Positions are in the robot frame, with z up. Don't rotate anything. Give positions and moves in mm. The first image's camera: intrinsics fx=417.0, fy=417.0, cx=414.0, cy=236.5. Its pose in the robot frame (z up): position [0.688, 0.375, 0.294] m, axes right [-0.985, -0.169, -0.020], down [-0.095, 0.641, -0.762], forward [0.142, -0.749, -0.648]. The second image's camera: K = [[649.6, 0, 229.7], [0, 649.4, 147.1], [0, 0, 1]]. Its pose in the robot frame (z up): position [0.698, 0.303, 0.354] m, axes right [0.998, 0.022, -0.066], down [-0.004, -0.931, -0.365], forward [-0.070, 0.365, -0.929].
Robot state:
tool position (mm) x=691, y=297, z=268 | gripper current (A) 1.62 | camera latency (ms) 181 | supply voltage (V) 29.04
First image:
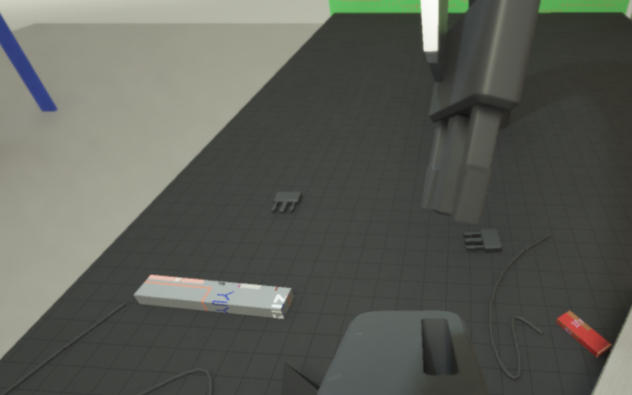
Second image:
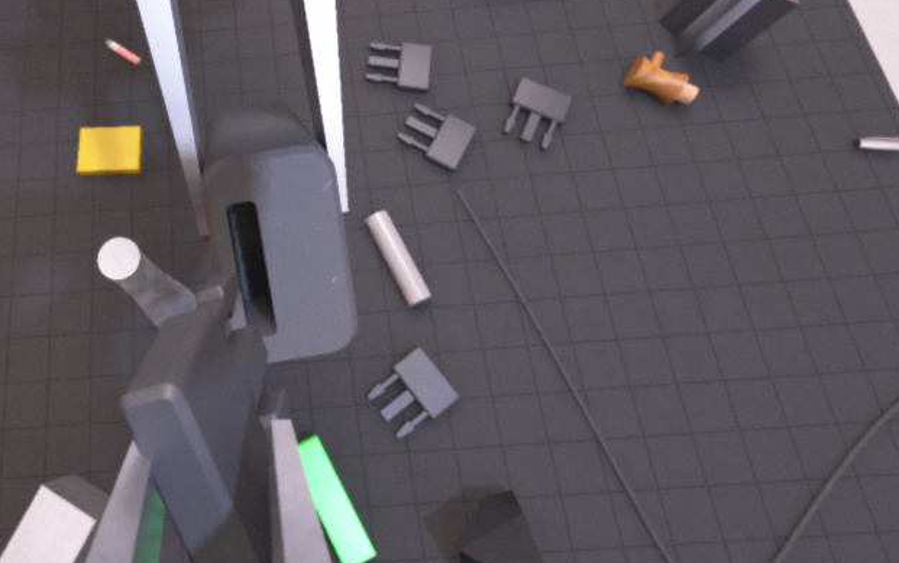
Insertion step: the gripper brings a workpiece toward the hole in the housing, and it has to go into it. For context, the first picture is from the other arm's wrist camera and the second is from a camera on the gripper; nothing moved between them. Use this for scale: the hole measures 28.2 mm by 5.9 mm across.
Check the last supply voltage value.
29.04 V

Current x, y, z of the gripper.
x=691, y=297, z=268
